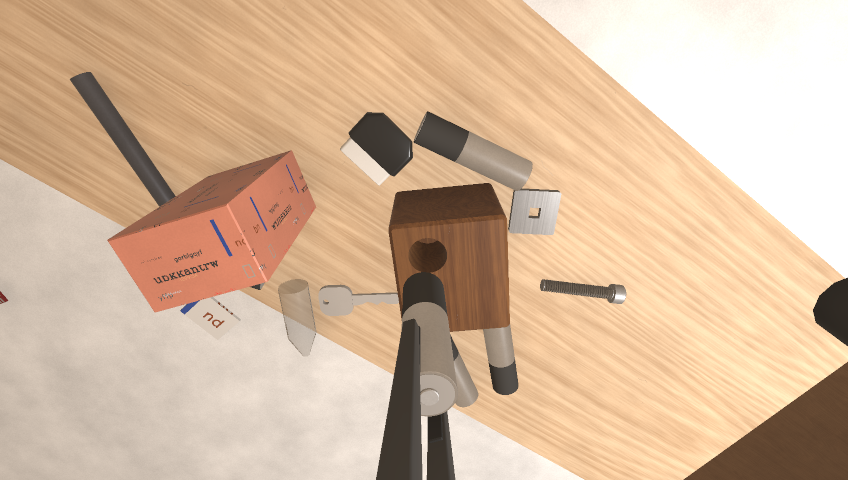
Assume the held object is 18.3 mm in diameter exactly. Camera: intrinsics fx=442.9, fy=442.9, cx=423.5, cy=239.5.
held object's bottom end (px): (423, 289)
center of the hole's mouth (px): (427, 255)
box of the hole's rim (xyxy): [408, 238, 447, 272]
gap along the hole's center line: 2.82 cm
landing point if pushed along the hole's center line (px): (423, 260)
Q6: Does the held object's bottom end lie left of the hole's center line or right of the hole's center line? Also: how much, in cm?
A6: left, 0.21 cm
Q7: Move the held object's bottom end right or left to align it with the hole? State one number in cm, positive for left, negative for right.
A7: -0.21
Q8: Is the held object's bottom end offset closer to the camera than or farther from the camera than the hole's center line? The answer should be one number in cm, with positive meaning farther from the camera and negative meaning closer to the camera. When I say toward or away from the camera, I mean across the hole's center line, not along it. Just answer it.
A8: 0.29
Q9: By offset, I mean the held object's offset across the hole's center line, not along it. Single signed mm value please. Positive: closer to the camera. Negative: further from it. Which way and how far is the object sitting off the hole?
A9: -2.9
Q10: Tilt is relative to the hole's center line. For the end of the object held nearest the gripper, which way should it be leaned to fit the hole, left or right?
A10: left
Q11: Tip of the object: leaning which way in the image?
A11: Left
